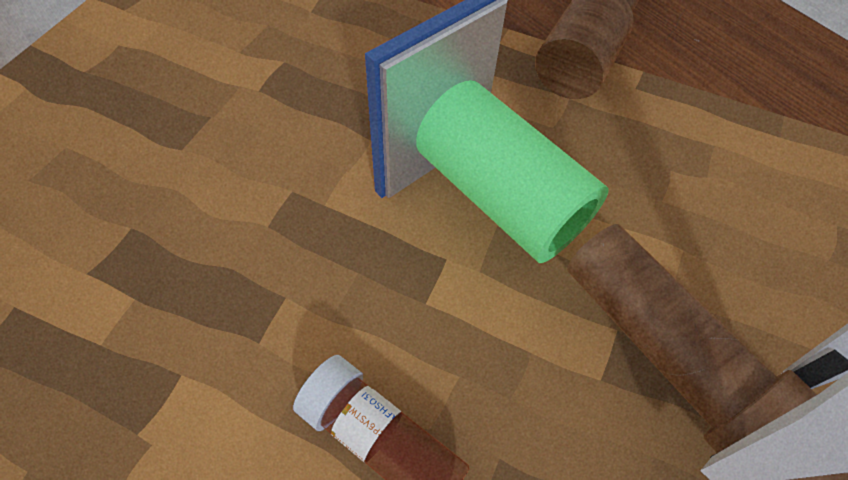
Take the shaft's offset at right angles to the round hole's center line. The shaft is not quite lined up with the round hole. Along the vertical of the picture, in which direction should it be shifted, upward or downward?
Upward
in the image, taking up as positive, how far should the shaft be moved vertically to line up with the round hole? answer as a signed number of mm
+1 mm
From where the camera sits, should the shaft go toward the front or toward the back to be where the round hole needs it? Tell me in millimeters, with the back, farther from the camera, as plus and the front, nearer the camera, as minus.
-6 mm
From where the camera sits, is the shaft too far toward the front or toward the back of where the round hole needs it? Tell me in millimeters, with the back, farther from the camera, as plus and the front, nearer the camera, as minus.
+6 mm
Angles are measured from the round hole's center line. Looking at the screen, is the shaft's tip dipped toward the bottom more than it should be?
No
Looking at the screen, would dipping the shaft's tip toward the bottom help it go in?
Yes
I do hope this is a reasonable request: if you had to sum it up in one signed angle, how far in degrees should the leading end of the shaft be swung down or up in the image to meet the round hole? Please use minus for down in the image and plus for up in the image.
-4°
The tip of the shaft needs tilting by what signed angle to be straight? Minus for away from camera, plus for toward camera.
+6°
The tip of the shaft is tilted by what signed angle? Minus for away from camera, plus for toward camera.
-6°
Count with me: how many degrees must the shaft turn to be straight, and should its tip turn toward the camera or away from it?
6 degrees, toward the camera.
